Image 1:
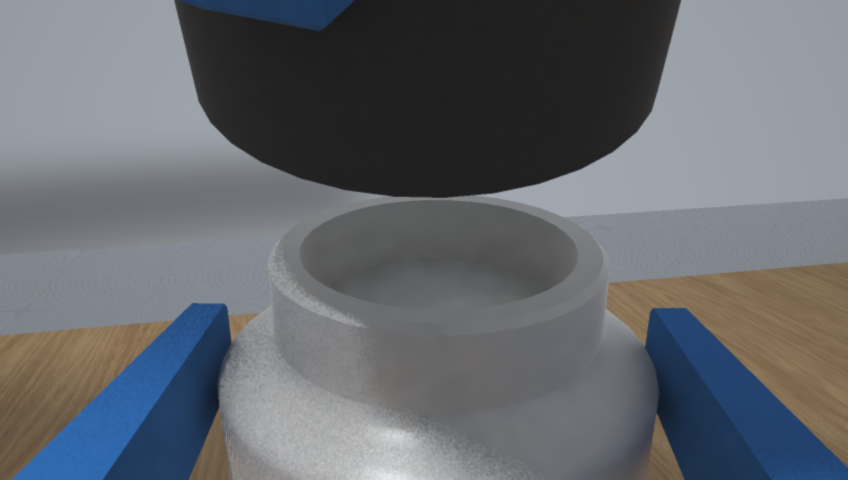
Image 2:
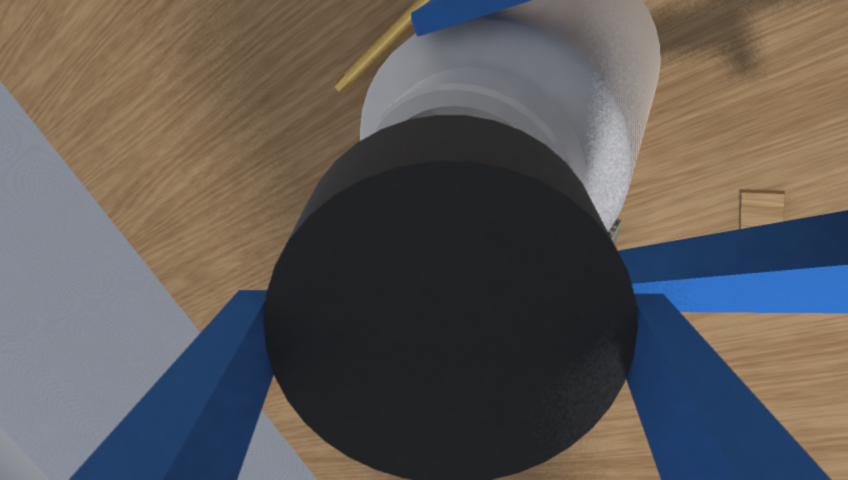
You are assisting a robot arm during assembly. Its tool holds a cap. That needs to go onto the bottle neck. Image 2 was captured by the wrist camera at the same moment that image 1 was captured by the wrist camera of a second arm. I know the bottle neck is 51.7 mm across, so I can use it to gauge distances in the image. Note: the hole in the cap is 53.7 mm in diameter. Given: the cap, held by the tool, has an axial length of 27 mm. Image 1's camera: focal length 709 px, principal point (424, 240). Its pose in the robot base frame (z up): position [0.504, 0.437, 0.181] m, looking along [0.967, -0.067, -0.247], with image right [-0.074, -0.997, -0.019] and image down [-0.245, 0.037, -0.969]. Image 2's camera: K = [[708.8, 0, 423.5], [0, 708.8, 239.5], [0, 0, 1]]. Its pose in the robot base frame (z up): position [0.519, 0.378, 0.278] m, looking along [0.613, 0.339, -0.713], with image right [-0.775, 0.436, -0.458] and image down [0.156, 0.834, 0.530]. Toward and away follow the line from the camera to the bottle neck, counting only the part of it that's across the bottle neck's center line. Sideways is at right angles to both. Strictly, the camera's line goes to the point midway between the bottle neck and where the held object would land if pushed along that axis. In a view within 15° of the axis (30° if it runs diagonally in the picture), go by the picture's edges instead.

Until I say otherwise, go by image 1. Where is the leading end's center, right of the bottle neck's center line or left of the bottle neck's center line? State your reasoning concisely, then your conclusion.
Leading end at (426, 57), bottle neck at (438, 244)
Gap along the axis ≈ 29.1 mm
Pushed straight on, it lands at (426, 261)
Its miss has a component of 12.0 px left
Scale that way ≈ 6.67 px/mm
Offset = 12.0 / 6.67 = 1.8 mm
Final answer: left
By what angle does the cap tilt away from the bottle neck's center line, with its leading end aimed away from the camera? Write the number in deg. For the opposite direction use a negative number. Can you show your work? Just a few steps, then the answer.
If it were straight, the cap would be seen about 82° from end-on
It's seen about 62° from end-on
Its back end leans 82 - 62 = 20° toward the camera, so its leading end points away from the camera
Final answer: 20
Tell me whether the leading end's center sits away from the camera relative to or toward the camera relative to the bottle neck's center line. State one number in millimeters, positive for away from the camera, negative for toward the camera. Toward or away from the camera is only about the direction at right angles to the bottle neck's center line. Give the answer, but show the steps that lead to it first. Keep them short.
Image 1: leading end at (426, 57), bottle neck at (438, 244)
Image 2: leading end at (448, 264), bottle neck at (462, 194)
Let g be the gap along the axis, d the offset away from image 1's camera, and s the offset to the right in image 1
s ≈ -1.8 mm
In image 1 it looks 24.4 mm out along the axis: 0.92 g + 0.39 d = 24.4
In image 2 it looks 5.4 mm across the axis (right is positive): -0.63 d - 0.78 s = 5.4
Solving: g = 29.2 mm, d = -6.3 mm
Final answer: -6.3
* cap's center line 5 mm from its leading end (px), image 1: (427, 21)
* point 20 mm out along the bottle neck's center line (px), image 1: (439, 116)
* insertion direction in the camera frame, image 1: [0.00, 0.92, 0.38]
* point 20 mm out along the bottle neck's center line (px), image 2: (433, 237)
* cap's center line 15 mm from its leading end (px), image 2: (448, 302)
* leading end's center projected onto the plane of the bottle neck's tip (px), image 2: (490, 196)
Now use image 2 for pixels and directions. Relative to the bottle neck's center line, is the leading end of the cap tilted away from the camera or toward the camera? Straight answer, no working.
away
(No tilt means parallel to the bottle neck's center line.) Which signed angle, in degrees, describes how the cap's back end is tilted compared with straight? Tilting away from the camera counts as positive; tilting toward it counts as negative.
-16°
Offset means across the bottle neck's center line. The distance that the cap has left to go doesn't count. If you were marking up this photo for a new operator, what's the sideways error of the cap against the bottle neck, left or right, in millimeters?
Right, 5.5 mm
